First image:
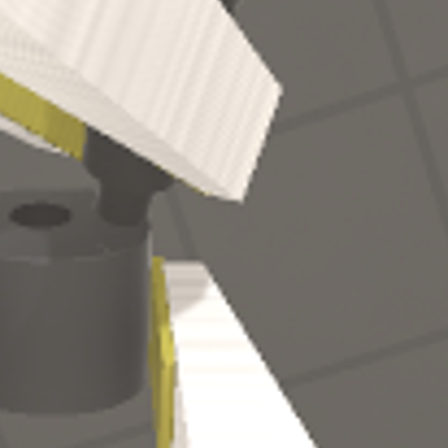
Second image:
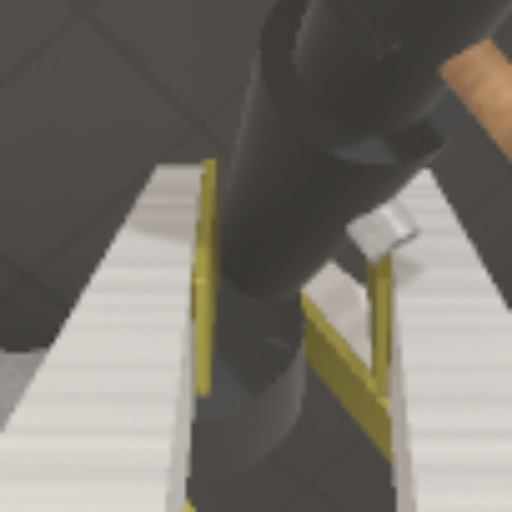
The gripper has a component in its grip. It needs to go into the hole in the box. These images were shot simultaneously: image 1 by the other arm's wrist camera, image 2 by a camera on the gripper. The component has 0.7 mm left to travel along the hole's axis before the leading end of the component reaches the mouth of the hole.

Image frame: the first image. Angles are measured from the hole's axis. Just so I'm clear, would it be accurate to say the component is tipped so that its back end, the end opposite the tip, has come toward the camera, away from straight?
Yes
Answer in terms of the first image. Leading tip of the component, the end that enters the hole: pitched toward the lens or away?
Away
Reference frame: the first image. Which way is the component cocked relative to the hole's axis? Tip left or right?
left
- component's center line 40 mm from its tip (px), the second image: [371, 60]
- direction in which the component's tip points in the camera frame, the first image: [-0.15, 0.81, 0.57]
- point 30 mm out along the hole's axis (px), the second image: [157, 151]
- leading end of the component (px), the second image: [253, 274]
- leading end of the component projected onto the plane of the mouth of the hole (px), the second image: [253, 278]
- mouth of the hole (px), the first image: [40, 215]
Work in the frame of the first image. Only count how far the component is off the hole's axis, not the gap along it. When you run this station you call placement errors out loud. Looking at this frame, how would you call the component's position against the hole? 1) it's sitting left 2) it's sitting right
2
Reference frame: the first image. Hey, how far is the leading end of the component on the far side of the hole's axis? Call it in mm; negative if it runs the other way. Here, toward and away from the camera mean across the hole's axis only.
-0.8
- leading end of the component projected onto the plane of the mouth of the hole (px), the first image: [121, 219]
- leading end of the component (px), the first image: [121, 211]
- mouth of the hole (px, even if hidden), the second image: [177, 317]
